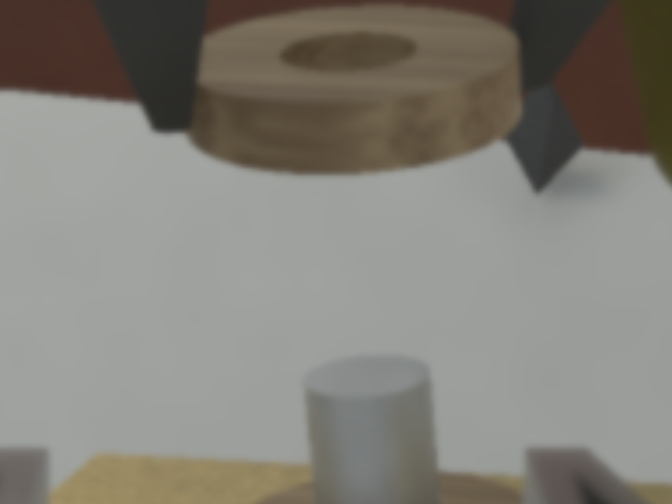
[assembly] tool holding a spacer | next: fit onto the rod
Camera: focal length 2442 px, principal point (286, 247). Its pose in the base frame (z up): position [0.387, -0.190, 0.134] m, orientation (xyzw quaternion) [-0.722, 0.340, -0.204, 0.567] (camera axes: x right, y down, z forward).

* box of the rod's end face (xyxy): [303, 354, 430, 397]
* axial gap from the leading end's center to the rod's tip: 33.2 mm

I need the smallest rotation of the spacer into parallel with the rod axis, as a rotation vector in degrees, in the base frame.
[-4, 2, 0]

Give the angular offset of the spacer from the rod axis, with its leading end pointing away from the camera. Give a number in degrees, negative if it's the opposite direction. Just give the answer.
5
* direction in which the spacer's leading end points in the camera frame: [0.06, 0.93, 0.35]
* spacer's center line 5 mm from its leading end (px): (350, 81)
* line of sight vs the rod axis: 71°
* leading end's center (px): (352, 120)
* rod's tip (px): (366, 375)

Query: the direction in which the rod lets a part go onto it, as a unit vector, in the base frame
[0.00, 0.00, -1.00]

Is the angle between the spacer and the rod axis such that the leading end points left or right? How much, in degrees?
2° left
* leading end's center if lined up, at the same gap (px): (344, 120)

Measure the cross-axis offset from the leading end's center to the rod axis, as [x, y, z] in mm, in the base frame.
[-0.6, 0.8, 0.0]
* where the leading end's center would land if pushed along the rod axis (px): (374, 375)
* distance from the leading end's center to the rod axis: 1.0 mm
